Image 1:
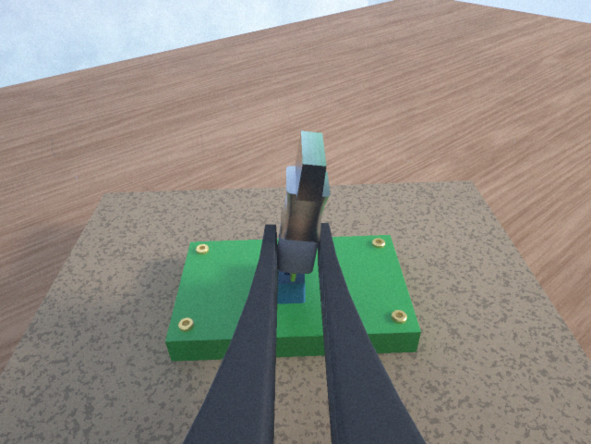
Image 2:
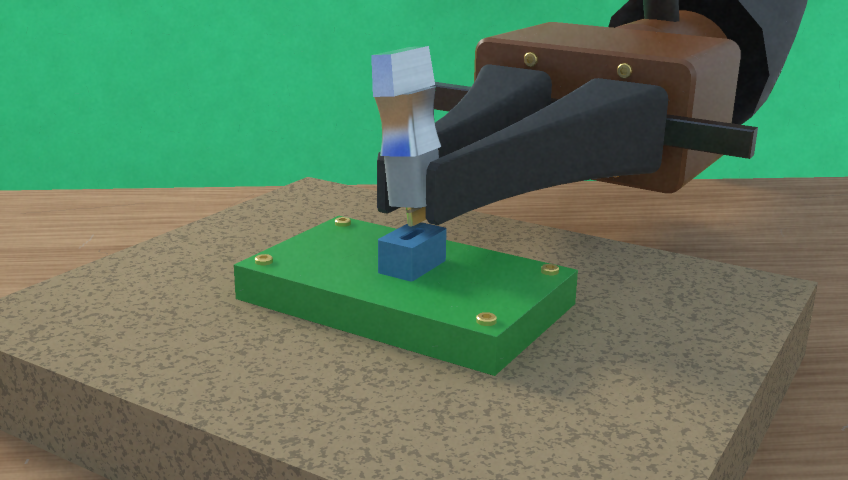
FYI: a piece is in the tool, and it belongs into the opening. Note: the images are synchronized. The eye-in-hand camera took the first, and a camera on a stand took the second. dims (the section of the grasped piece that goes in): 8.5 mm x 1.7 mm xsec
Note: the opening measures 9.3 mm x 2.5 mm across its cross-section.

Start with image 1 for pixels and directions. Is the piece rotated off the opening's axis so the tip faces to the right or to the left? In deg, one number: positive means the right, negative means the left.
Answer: -8.2

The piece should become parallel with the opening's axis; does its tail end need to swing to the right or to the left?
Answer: Left

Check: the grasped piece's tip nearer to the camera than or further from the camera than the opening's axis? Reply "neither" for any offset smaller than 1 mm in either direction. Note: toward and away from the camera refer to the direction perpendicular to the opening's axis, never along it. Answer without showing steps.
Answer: Nearer

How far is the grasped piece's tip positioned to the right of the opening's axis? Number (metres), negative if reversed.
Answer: 0.002

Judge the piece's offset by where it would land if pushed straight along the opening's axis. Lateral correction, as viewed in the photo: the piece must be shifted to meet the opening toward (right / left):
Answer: Left

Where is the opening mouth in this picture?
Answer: (287, 264)

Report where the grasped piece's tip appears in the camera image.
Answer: (292, 272)

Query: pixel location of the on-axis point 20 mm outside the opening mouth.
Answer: (285, 214)

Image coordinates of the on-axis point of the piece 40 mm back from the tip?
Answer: (310, 161)

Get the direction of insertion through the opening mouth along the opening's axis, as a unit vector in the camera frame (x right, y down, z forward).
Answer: [0.02, 0.80, 0.61]

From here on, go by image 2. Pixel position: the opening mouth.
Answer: (412, 233)

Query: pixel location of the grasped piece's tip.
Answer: (418, 222)

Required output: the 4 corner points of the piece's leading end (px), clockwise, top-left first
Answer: (407, 226), (423, 218), (428, 218), (412, 226)

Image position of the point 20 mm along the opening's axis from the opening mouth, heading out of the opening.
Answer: (413, 158)

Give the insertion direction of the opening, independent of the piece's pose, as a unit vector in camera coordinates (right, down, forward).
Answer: [-0.02, 0.93, 0.36]

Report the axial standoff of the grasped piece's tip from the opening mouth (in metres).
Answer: 0.001 m

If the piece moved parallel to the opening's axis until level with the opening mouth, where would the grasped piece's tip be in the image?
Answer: (418, 226)

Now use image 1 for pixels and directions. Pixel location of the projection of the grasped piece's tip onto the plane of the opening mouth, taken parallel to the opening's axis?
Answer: (292, 275)
